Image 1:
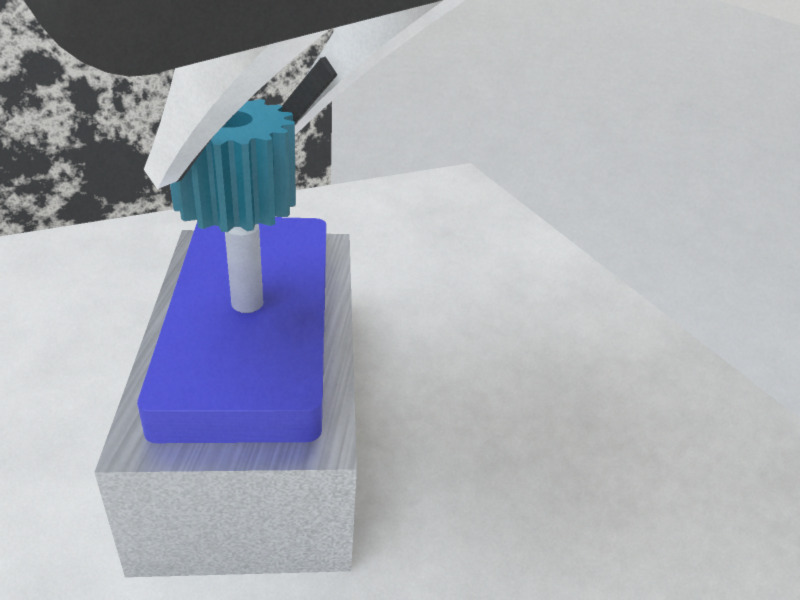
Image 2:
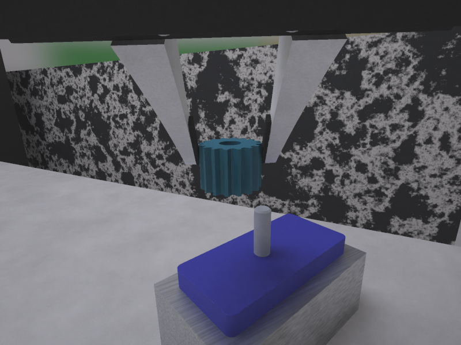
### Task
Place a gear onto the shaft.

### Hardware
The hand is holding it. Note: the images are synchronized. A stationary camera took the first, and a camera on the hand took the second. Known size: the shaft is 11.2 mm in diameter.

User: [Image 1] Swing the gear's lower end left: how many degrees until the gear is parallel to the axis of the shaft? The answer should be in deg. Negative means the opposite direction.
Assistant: 0

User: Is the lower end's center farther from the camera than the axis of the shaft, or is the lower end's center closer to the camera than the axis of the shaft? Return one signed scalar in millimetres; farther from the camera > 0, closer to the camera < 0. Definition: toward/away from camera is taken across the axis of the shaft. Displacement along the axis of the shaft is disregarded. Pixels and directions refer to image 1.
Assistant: -29
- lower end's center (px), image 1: (235,201)
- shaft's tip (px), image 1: (241,223)
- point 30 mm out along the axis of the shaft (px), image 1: (235,137)
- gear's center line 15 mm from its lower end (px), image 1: (231,150)
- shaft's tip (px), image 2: (262,208)
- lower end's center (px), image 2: (230,185)
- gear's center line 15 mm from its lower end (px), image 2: (230,159)
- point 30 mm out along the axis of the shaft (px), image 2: (263,163)
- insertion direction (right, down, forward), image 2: [0.02, 0.96, 0.29]
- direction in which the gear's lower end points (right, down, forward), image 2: [0.02, 0.96, 0.29]
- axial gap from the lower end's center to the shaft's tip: 24 mm
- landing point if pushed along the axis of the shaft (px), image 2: (231,224)
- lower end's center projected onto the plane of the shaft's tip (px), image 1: (241,273)

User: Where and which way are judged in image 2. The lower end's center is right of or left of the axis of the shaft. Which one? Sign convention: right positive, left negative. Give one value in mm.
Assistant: -19

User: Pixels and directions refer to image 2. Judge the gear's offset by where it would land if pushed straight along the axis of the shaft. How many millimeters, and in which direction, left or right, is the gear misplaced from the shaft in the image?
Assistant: 19 mm, left
